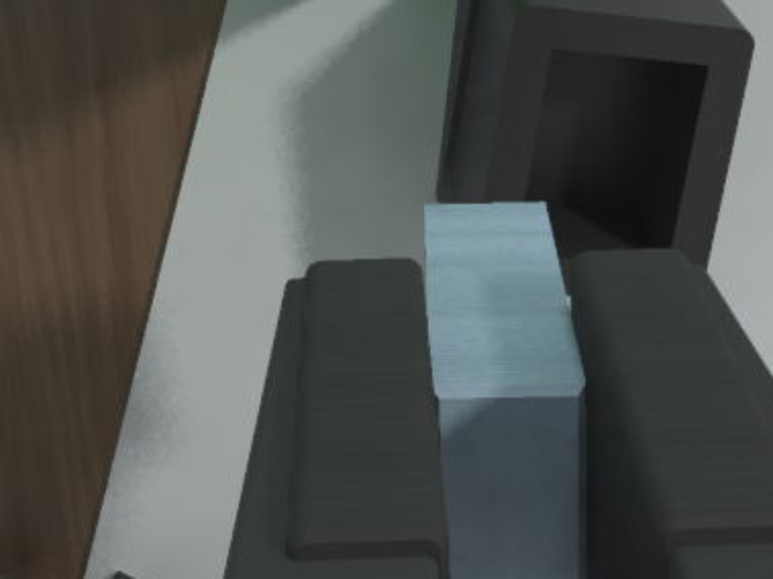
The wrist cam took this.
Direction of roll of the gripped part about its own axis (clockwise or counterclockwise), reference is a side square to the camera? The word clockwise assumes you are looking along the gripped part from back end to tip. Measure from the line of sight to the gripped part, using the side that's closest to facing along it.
clockwise

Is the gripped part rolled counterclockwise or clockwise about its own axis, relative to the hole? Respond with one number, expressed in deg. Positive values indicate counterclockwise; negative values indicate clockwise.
9

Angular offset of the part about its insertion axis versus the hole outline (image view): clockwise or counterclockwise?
counterclockwise

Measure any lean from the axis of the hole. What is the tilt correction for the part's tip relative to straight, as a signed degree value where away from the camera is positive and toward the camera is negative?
-5°

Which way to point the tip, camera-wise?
Toward the camera.
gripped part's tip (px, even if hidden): (485, 292)
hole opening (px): (610, 161)
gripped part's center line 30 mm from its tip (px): (508, 490)
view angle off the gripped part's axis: 26 degrees
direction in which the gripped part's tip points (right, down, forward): [0.01, -0.20, 0.98]
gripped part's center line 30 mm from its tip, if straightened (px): (539, 515)
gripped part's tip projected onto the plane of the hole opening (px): (456, 169)
